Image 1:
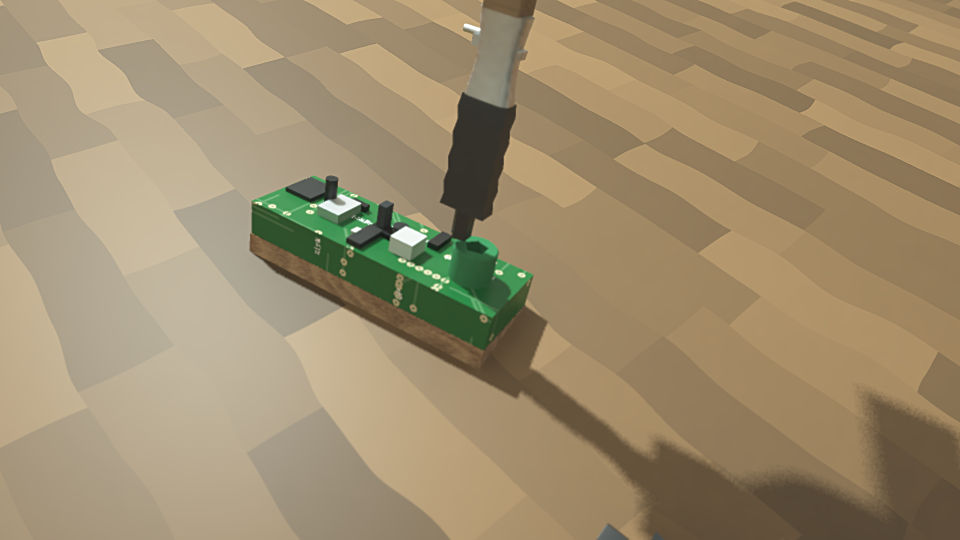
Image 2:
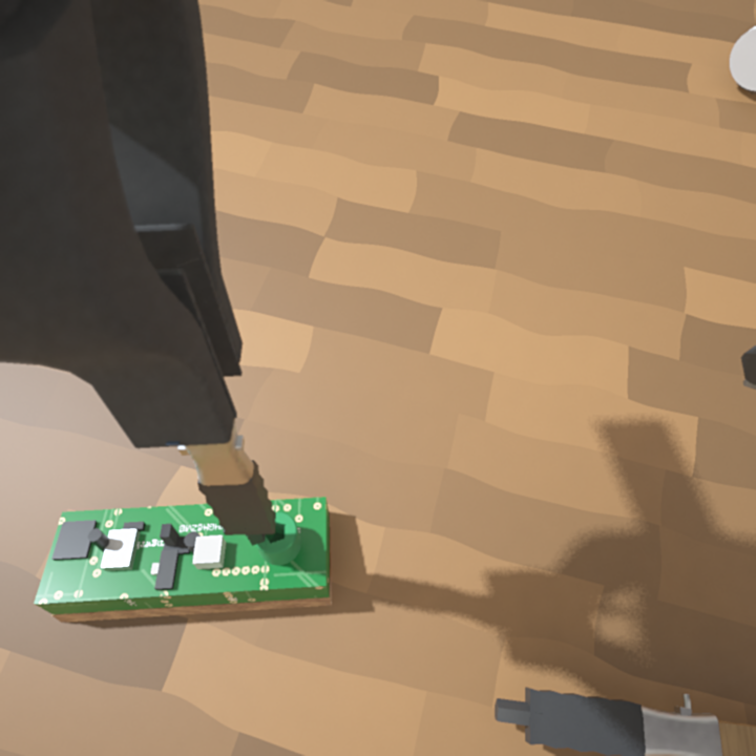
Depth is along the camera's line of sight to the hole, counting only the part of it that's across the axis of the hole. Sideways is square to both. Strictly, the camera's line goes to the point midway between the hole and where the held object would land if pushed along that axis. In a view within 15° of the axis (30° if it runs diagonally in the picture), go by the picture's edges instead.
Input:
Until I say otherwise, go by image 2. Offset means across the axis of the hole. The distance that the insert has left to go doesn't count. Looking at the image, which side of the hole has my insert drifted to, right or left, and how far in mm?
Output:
Left, 4.6 mm
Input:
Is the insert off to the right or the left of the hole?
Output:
It's off to the left.
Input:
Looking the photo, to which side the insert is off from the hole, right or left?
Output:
Left
